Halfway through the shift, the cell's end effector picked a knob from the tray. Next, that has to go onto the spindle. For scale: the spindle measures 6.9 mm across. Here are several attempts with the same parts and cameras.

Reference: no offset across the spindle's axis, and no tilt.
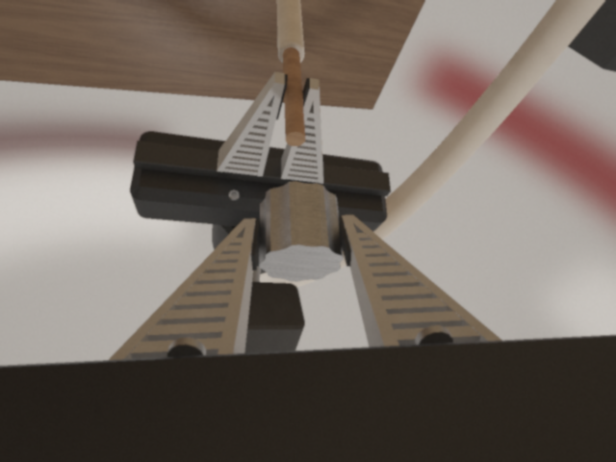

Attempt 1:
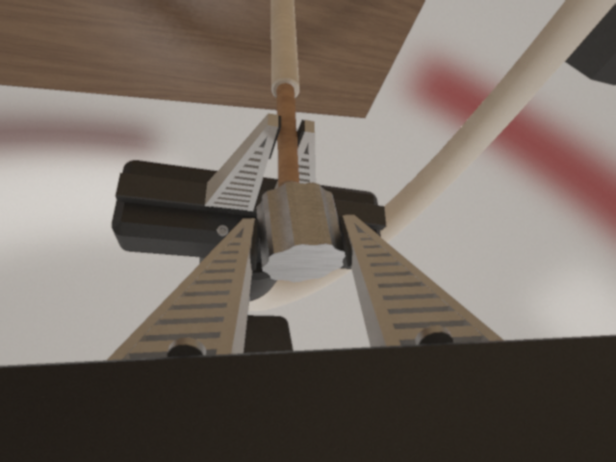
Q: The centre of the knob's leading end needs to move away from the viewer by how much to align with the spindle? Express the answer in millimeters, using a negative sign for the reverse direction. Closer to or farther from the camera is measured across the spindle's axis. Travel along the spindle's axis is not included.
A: 1.6
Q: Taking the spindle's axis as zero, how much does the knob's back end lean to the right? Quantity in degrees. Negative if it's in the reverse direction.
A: 5
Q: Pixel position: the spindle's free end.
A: [288, 187]
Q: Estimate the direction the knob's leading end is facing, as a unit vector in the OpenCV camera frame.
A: [-0.15, -0.85, 0.51]

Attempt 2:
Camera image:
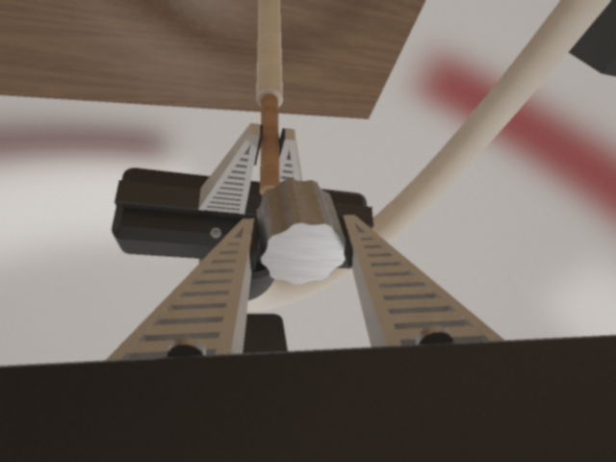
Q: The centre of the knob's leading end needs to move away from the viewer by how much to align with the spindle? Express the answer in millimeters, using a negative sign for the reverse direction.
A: 7.9
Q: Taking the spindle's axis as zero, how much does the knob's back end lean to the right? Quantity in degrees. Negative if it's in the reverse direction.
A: 5
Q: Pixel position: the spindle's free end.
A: [269, 191]
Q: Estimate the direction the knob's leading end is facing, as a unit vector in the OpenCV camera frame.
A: [-0.16, -0.65, 0.74]

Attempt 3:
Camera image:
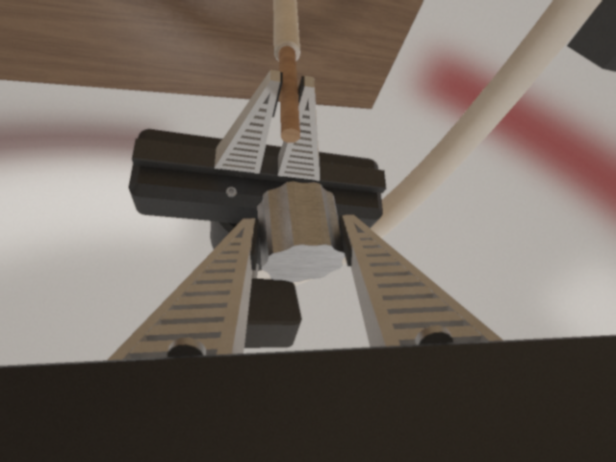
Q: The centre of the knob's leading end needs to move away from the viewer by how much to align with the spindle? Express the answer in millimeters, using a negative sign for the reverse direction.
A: 1.3
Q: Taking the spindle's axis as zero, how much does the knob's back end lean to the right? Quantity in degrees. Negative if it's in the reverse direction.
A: 4
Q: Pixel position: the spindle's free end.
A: [290, 136]
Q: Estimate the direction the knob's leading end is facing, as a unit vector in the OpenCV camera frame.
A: [-0.12, -0.85, 0.51]

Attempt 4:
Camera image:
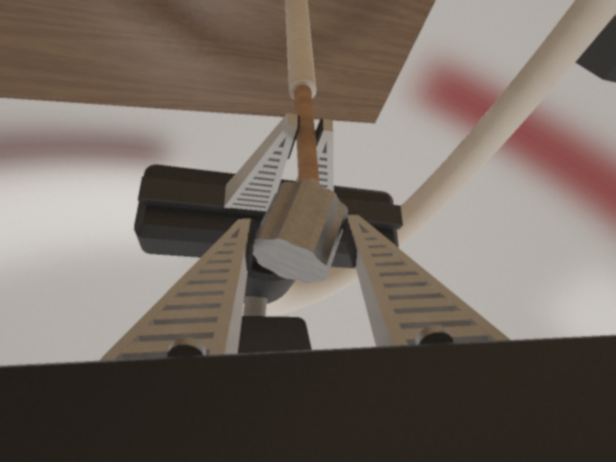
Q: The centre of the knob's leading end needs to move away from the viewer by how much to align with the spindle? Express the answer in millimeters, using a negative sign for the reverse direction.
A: 2.6
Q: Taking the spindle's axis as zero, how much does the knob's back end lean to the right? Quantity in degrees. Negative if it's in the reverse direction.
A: -21
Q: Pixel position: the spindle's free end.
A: [309, 184]
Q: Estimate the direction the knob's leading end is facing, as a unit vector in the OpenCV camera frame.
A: [0.31, -0.80, 0.50]

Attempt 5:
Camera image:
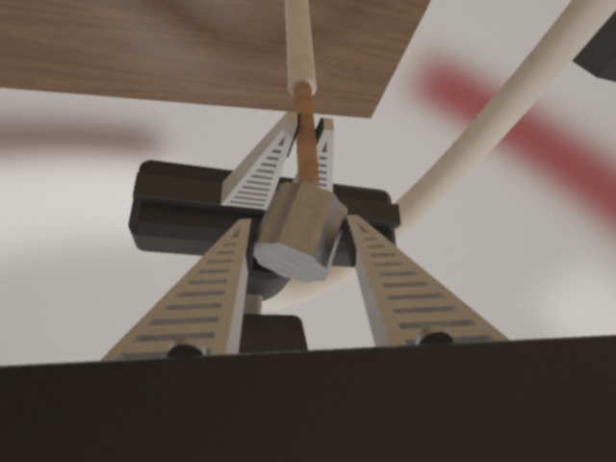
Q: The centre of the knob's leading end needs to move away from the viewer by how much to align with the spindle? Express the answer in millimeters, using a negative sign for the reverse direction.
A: 1.6
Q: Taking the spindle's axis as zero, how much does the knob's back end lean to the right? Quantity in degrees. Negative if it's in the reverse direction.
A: -21
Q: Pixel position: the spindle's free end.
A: [309, 184]
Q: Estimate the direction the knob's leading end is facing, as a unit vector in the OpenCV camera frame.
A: [0.31, -0.84, 0.45]

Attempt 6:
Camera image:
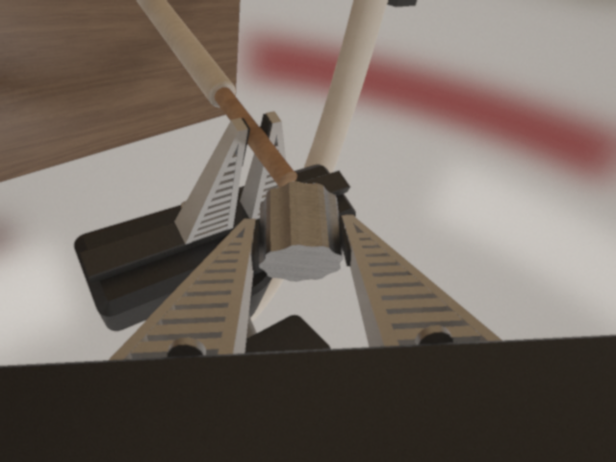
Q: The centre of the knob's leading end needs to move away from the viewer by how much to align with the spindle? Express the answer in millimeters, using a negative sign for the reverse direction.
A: -0.3
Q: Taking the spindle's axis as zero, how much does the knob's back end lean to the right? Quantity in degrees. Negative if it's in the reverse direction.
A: -27
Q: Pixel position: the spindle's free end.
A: [287, 180]
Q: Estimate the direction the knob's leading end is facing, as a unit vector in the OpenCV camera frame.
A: [-0.05, -0.86, 0.51]

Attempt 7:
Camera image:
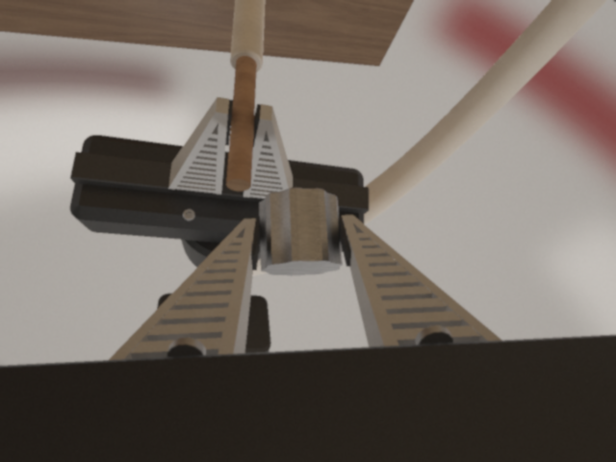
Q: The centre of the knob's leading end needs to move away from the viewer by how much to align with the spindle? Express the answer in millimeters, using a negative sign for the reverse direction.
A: -5.9
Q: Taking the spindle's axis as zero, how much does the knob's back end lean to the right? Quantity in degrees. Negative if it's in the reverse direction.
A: 3
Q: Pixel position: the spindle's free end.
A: [238, 185]
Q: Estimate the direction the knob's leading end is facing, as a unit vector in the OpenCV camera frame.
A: [-0.05, -0.96, 0.27]
